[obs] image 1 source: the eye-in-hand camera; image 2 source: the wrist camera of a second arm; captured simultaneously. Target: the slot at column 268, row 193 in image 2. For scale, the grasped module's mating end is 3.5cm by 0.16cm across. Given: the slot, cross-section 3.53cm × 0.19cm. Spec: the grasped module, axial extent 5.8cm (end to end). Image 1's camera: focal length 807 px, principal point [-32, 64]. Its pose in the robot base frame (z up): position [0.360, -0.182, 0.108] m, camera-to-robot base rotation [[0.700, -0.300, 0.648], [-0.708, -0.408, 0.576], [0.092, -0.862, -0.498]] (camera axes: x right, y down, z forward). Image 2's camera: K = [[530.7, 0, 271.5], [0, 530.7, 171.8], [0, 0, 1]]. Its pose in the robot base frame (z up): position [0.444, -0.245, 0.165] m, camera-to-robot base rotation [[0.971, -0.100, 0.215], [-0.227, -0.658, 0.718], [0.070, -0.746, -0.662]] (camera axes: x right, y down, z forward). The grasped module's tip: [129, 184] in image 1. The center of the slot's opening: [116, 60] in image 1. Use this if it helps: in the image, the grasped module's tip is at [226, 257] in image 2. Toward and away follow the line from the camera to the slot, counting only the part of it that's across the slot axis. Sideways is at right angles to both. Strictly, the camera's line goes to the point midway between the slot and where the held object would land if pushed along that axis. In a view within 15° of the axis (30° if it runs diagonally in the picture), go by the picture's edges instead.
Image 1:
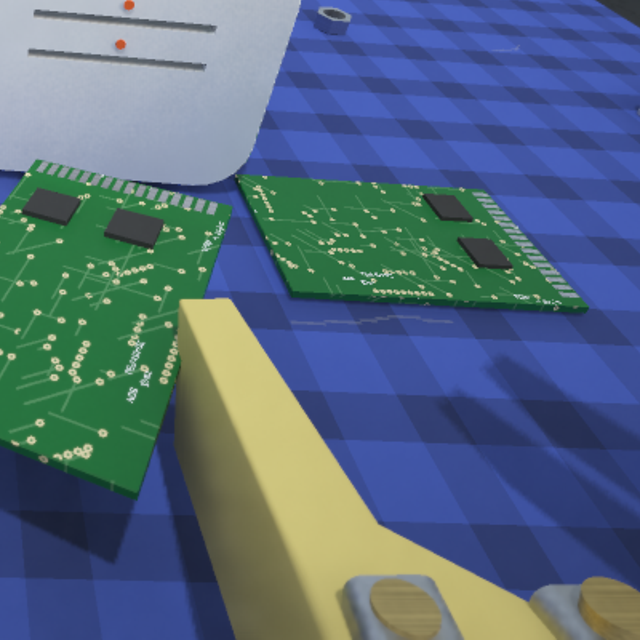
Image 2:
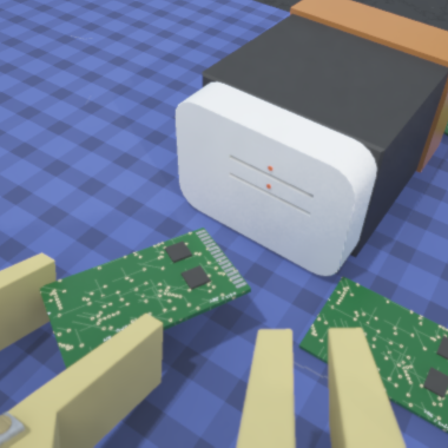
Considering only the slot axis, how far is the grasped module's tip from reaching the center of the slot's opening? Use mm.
25.8 mm

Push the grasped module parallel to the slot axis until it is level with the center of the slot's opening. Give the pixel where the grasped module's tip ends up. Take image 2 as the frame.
[267, 213]

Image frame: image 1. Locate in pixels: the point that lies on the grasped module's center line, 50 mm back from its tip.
[17, 389]

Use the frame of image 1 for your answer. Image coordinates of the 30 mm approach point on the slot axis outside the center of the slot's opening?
[143, 151]

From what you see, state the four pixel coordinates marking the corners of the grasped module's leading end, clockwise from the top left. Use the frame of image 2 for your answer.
[203, 227], [251, 288], [251, 291], [204, 230]

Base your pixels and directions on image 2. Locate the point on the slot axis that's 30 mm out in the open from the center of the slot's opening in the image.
[218, 244]

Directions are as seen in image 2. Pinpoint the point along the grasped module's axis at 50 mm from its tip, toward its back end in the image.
[79, 316]

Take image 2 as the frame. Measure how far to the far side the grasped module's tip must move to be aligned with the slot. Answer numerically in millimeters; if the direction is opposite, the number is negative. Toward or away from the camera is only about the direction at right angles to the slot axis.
-9.1

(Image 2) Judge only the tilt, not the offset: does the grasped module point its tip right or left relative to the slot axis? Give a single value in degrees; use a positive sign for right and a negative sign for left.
24

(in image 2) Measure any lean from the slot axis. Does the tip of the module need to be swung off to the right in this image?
No.

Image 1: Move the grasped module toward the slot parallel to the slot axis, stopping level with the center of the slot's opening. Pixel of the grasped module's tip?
[109, 104]

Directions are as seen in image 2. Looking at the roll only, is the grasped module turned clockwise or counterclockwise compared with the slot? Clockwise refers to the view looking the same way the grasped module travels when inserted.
Counterclockwise

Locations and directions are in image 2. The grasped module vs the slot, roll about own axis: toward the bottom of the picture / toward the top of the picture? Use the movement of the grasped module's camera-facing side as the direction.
Up

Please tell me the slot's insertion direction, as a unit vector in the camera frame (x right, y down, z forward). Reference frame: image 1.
[0.01, -0.50, 0.87]

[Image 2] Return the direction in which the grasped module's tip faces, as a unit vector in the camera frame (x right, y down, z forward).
[0.85, -0.28, 0.44]

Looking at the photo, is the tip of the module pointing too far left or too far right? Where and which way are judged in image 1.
It's pointing too far right.

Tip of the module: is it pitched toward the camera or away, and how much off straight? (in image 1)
Away, 12°

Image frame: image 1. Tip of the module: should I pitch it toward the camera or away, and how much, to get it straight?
Toward, 12°
